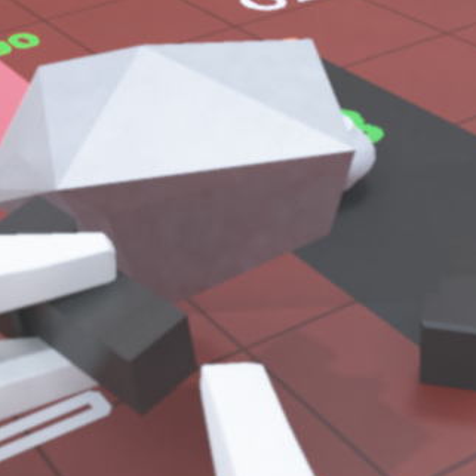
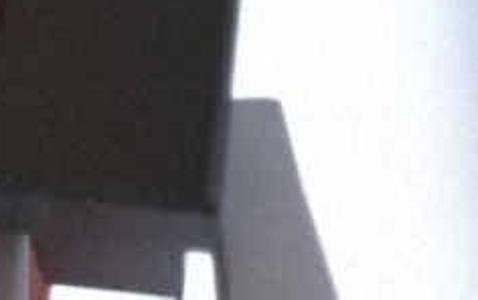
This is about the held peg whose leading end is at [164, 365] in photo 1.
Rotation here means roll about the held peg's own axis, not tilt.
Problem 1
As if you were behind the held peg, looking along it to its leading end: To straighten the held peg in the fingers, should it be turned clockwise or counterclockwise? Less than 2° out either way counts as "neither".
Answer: Counterclockwise

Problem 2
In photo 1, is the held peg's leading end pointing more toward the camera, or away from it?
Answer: Toward
